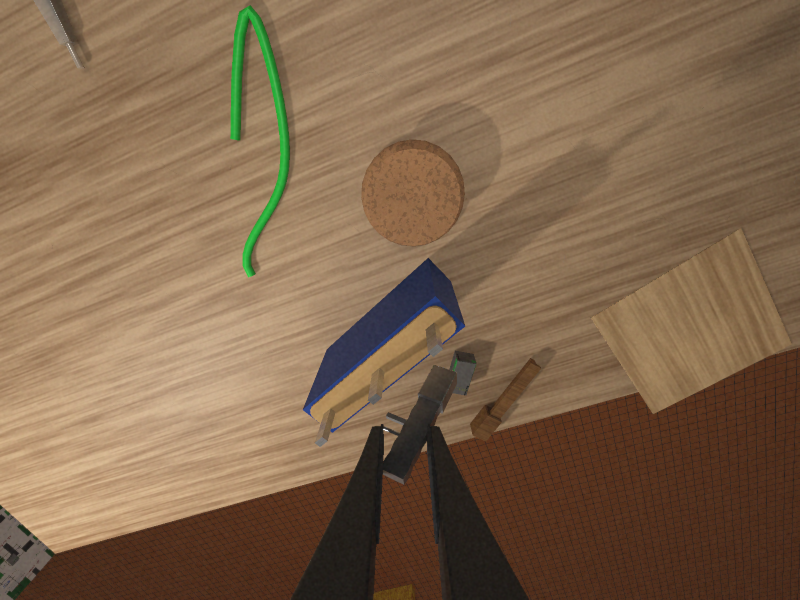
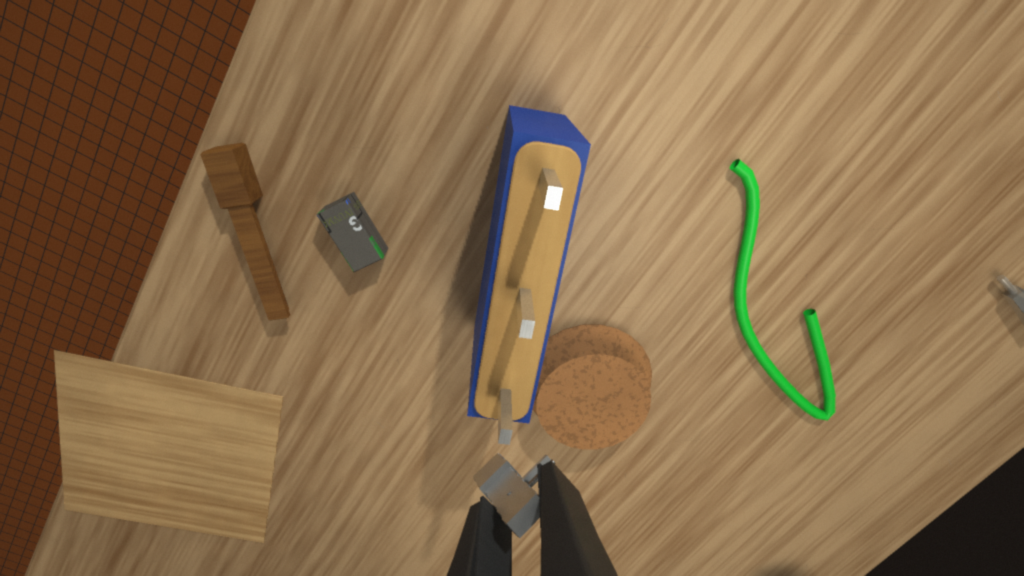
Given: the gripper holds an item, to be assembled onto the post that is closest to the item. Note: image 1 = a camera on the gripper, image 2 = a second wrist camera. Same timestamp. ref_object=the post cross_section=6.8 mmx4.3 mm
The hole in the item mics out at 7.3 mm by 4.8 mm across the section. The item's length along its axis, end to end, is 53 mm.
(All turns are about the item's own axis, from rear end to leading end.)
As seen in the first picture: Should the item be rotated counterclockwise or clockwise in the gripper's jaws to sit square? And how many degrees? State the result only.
clockwise, 7 degrees
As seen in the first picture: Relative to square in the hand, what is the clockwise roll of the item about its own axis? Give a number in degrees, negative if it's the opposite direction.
-7
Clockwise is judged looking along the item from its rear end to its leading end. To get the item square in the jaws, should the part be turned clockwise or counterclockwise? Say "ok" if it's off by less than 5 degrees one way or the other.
clockwise
